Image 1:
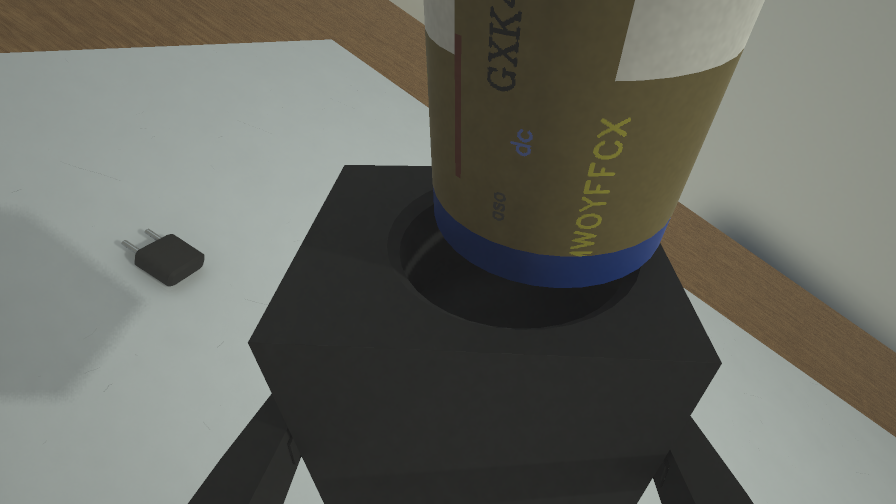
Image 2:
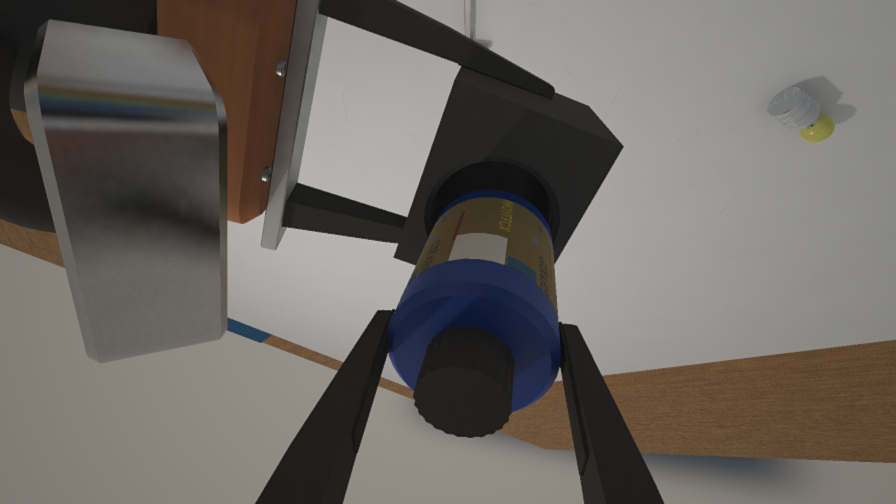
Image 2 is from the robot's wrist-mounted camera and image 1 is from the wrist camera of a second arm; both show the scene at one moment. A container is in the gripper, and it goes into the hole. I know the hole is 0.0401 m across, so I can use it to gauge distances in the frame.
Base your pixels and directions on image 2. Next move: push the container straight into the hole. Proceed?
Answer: Not yet. Swing the container's rear end 5 degrees right, pivoting on its leading end. Move the container 6.2 mm to the near side. Then push it straight in.
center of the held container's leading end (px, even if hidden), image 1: (542, 214)
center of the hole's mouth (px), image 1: (510, 235)
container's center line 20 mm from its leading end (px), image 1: (561, 107)
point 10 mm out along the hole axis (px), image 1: (514, 187)
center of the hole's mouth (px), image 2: (490, 222)
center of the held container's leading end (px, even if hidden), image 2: (491, 243)
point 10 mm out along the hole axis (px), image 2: (490, 236)
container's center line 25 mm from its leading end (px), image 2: (483, 285)
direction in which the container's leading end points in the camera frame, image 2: [0.17, -0.48, 0.86]
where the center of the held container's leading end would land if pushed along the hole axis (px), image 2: (491, 238)
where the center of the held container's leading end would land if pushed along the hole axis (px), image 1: (541, 228)
